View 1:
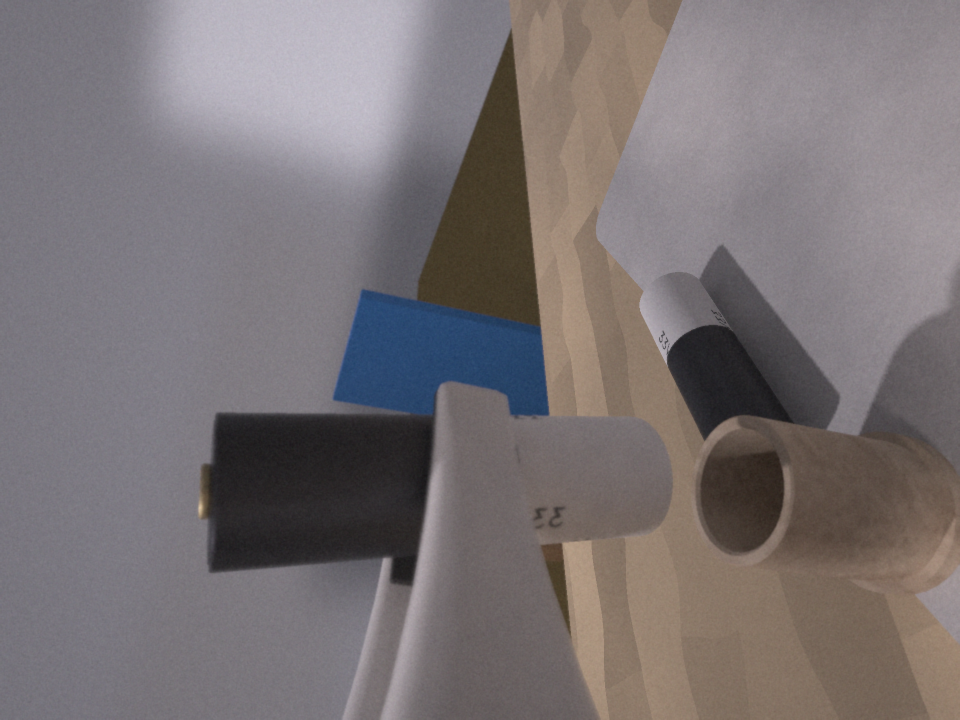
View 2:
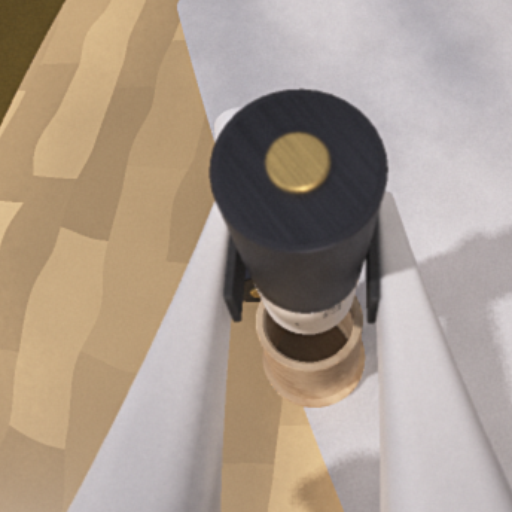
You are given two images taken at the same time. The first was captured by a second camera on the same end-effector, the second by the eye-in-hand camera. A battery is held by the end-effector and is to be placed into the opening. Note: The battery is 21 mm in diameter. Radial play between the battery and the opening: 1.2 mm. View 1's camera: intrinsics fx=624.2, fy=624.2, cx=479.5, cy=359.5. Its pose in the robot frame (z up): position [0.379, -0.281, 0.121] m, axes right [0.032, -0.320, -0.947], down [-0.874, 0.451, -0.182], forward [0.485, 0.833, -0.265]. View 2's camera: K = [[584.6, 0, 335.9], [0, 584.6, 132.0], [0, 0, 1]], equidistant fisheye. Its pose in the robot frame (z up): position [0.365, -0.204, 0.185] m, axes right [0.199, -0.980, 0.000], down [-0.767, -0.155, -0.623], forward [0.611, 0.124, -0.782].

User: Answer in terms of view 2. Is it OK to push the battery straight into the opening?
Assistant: Not yet. Swing the battery's rear end 11.5° away from the camera, pivoting on its tip. Move the battery 1.0 mm away from the camera. Then guide it straight in.
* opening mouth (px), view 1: (735, 488)
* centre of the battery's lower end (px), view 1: (634, 475)
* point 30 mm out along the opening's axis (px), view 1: (594, 467)
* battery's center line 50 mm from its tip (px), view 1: (358, 485)
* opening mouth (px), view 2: (309, 319)
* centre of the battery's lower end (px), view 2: (308, 289)
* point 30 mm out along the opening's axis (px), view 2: (303, 272)
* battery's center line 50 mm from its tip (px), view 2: (302, 219)
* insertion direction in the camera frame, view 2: [0.00, 0.62, 0.78]
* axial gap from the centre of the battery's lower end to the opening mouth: 22.6 mm
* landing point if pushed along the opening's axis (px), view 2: (311, 322)
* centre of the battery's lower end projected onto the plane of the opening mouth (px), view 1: (739, 491)
